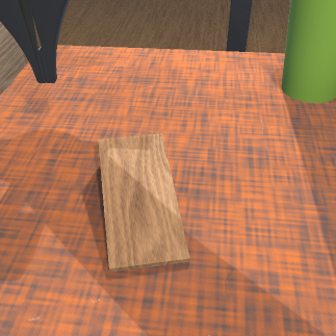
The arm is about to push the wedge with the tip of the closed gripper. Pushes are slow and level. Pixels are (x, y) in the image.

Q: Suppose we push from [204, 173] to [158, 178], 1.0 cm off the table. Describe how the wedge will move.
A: It slides along with almost no turn.

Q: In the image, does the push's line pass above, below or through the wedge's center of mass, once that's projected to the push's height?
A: Through it

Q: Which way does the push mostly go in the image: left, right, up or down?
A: left
